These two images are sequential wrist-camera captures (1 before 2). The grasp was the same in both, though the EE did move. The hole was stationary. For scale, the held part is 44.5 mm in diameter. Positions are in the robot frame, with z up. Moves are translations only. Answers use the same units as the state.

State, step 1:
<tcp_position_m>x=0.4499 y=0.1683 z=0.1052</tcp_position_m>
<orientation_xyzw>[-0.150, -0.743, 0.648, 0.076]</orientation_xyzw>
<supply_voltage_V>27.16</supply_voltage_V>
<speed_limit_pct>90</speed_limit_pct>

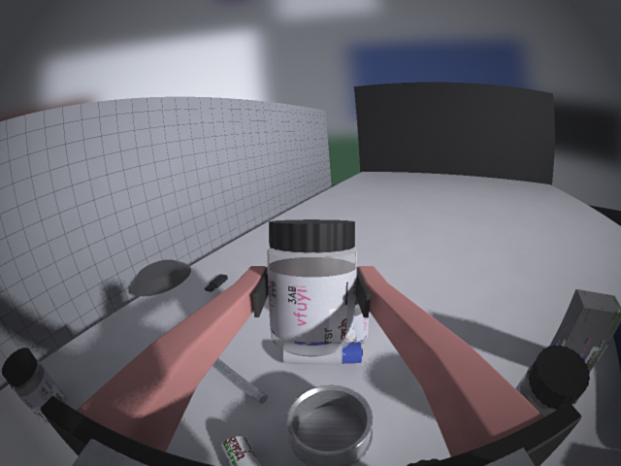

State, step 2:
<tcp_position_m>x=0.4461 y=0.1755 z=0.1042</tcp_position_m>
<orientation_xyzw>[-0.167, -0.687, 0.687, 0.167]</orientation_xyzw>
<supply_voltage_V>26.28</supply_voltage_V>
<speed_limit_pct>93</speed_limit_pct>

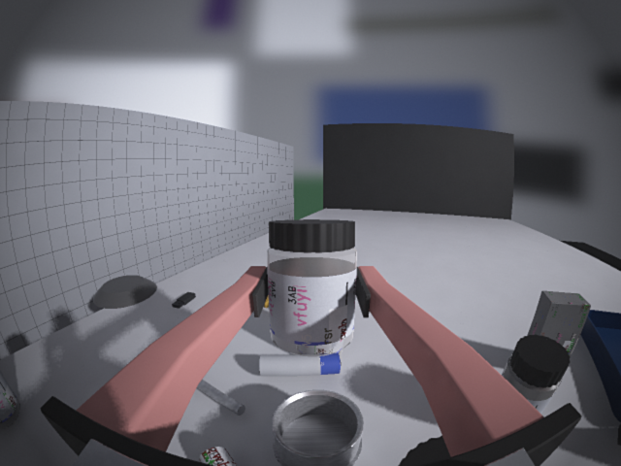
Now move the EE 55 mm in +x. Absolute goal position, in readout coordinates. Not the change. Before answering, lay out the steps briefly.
Now at x=0.4461 y=0.1755 z=0.1042
Move by x=0.0550 y=0.0000 z=0.0000
x: 0.4461 + 0.0550 = 0.5011
y: 0.1755 + 0.0000 = 0.1755
z: 0.1042 + 0.0000 = 0.1042
=> x=0.5011 y=0.1755 z=0.1042

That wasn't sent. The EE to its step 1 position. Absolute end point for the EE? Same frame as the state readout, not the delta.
x=0.4499 y=0.1683 z=0.1052

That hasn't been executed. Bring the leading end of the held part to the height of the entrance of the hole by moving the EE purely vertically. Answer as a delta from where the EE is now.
x=0.0000 y=0.0000 z=-0.0453
